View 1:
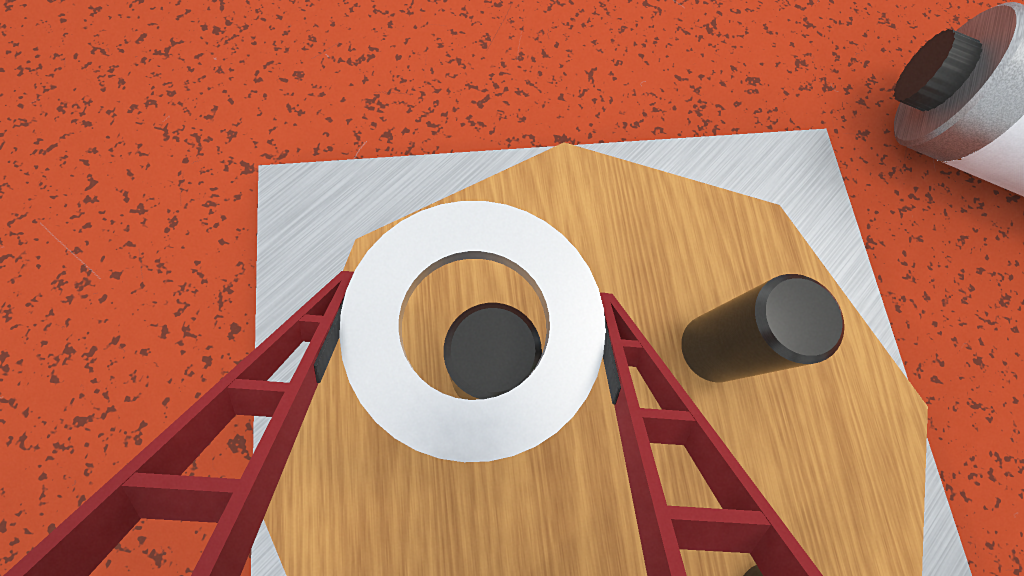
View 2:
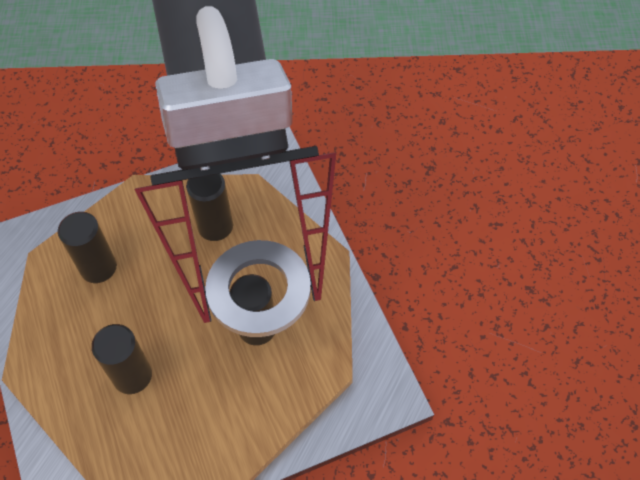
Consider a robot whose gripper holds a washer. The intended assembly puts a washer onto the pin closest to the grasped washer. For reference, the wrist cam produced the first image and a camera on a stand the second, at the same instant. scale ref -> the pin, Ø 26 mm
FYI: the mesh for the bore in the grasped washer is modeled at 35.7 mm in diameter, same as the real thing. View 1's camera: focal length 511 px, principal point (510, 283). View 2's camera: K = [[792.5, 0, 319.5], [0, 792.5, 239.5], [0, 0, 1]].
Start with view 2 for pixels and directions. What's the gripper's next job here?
Shift the washer 5.2 mm left and 3.7 mm farther from the camera. Then guide it straight on.
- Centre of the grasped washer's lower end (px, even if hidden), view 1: (474, 327)
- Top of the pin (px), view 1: (493, 349)
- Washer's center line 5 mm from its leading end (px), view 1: (475, 323)
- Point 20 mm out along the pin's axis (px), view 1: (497, 334)
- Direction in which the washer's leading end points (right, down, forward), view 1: [-0.08, 0.26, 0.96]
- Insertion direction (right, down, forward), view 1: [-0.07, 0.28, 0.96]
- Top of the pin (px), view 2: (250, 291)
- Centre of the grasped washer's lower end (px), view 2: (258, 289)
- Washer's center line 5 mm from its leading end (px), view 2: (258, 285)
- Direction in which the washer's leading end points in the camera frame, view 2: [0.01, 0.52, 0.86]
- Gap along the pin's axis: 7.6 mm
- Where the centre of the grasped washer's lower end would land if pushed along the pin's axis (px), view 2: (259, 295)
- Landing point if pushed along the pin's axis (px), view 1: (474, 333)
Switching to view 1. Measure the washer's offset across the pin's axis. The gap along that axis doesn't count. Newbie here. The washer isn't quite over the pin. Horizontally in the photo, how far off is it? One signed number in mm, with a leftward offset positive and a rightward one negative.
+4.9 mm
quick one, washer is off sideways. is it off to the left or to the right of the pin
to the left
